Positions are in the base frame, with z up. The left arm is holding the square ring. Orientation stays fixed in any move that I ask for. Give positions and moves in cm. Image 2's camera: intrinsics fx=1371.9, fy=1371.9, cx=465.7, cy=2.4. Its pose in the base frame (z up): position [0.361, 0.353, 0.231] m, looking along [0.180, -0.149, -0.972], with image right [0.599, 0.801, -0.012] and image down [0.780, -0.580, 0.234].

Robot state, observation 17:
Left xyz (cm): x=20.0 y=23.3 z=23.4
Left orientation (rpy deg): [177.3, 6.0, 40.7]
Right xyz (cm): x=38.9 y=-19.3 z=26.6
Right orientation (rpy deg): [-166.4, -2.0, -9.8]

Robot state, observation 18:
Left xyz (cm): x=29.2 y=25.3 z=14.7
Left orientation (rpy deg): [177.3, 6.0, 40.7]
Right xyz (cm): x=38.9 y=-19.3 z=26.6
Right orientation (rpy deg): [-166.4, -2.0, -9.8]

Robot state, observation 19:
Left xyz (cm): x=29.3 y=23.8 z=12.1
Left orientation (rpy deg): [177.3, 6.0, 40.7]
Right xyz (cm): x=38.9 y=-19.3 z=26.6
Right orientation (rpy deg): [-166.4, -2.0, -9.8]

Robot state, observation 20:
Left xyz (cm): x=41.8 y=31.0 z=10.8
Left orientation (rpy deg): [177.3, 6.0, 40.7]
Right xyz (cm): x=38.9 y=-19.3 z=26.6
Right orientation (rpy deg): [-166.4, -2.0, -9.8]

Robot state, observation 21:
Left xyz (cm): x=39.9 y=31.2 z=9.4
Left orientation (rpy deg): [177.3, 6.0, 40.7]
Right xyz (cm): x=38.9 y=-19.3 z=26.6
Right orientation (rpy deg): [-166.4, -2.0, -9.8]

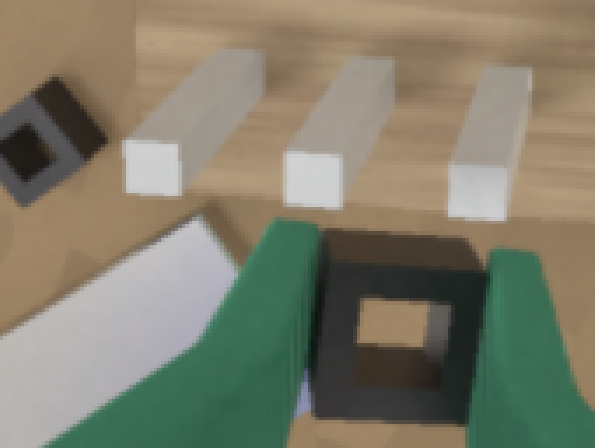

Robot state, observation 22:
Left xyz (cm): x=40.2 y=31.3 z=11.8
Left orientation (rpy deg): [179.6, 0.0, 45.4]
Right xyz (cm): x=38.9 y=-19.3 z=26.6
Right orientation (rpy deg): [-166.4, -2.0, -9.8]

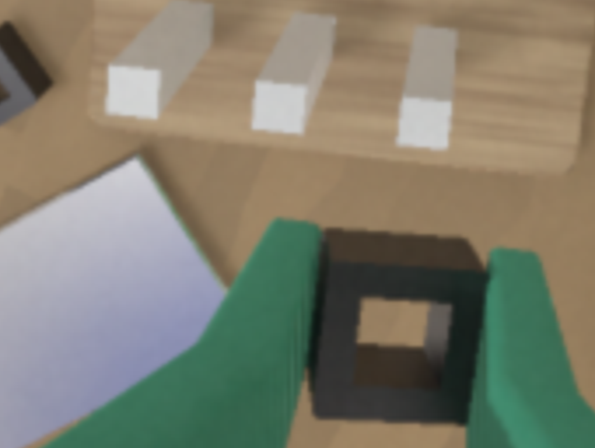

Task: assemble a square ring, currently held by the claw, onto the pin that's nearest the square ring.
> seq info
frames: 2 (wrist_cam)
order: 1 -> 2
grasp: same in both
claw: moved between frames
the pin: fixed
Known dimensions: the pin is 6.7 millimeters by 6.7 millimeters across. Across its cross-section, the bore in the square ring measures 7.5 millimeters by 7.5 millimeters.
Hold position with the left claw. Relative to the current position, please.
x=0.0 y=0.0 z=0.0
